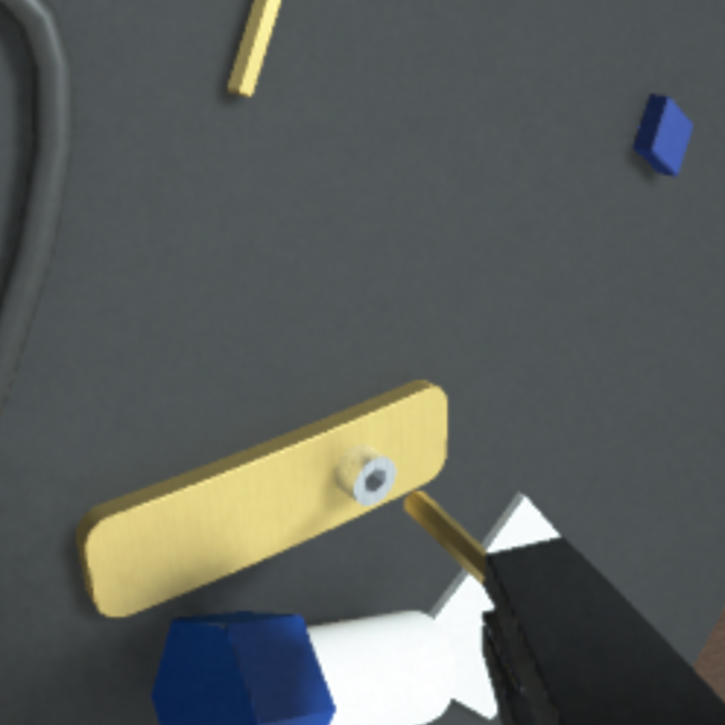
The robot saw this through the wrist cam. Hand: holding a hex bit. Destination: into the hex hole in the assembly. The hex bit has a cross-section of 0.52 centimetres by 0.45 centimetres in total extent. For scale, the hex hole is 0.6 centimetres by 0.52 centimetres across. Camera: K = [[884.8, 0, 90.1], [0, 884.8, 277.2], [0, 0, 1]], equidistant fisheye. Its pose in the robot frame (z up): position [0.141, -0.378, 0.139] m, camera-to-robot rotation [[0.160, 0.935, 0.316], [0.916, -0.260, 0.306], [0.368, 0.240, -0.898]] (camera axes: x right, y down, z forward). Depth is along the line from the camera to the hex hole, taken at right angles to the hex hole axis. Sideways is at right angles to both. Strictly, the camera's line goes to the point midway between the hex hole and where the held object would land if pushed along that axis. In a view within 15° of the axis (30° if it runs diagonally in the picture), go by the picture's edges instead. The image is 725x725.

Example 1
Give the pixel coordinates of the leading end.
(414, 500)
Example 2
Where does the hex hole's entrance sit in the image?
(375, 481)
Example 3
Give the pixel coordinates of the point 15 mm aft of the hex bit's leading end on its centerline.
(447, 532)
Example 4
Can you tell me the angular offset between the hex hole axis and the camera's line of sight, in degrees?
48.7
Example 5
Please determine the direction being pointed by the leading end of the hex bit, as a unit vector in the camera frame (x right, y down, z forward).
[-0.10, -0.19, 0.98]
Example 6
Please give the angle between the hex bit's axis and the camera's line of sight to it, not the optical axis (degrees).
36.8
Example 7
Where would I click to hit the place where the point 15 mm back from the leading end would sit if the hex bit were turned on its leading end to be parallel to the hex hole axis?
(464, 533)
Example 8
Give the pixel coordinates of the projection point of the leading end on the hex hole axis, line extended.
(409, 505)
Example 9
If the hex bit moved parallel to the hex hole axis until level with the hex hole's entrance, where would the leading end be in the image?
(379, 477)
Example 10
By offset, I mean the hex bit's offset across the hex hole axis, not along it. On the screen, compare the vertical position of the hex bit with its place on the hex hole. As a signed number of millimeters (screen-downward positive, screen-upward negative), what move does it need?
+1.3 mm
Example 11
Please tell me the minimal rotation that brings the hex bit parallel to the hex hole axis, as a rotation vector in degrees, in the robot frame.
[-15, 7, 0]
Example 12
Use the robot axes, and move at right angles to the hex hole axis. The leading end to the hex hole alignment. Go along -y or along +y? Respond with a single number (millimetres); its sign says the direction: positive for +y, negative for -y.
-1.2
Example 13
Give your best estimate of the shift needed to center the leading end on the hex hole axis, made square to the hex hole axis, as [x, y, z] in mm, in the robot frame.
[0.6, -1.2, 0.0]
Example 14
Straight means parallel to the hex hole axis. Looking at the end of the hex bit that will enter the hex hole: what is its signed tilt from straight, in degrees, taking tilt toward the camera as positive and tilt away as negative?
-15.1°
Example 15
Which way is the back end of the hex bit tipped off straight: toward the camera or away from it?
The back end is tipped toward the camera.
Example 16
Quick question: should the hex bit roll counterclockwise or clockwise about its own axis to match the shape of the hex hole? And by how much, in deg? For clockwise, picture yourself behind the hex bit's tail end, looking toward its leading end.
Can't tell exactly from this view: probably between 37.0° clockwise and 6.0° counterclockwise. I'd look again from closer, or from another side.
